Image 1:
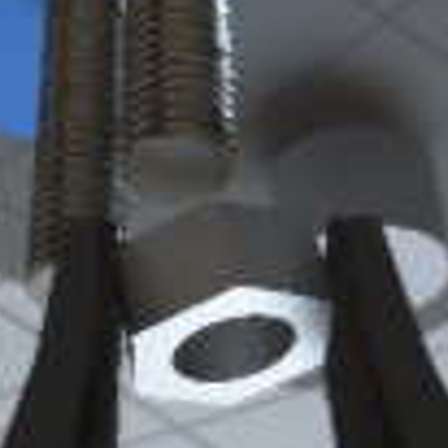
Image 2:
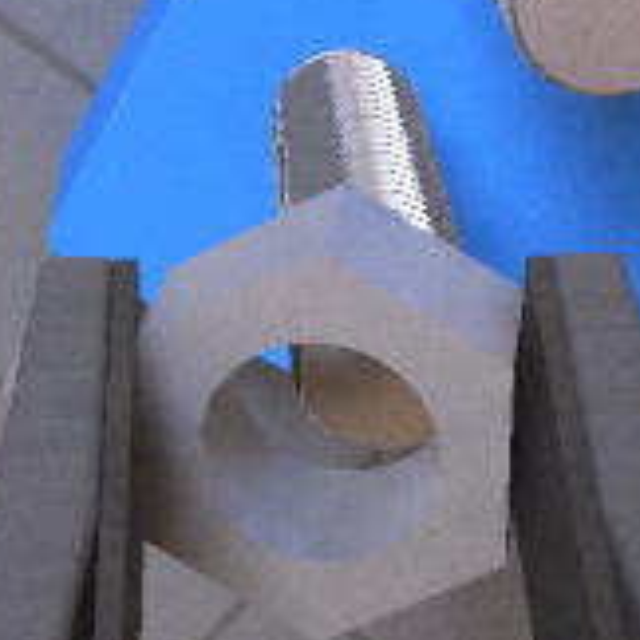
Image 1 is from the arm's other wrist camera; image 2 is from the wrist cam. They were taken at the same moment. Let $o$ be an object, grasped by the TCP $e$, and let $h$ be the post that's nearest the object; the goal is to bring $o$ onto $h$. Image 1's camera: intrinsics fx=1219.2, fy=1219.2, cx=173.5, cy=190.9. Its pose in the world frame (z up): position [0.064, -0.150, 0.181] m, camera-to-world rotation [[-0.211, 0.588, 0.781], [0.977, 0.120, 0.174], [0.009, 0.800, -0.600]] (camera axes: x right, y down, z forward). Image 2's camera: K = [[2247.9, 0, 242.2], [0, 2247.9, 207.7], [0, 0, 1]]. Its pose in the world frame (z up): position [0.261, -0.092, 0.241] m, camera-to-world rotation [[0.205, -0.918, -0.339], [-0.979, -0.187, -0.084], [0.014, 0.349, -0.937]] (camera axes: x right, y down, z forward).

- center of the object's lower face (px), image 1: (211, 262)
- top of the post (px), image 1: (178, 173)
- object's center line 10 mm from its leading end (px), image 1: (228, 325)
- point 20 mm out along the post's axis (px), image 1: (180, 299)
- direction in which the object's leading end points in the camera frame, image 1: [-0.19, -0.78, 0.60]
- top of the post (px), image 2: (390, 366)
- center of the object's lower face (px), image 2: (344, 370)
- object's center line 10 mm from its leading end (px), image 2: (326, 430)
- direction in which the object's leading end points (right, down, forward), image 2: [0.17, -0.35, 0.92]
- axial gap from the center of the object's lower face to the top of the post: 11.2 mm
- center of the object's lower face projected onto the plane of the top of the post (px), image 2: (336, 310)
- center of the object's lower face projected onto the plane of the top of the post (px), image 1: (209, 195)
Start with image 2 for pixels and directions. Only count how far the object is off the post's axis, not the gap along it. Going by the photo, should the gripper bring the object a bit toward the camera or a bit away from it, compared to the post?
A bit away from the camera, 5.5 mm.
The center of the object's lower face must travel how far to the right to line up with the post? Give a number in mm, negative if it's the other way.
3.5
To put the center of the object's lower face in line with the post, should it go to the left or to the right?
right
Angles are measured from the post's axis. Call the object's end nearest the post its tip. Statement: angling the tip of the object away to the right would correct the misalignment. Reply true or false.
false
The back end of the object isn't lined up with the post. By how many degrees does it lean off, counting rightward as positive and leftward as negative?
-10°
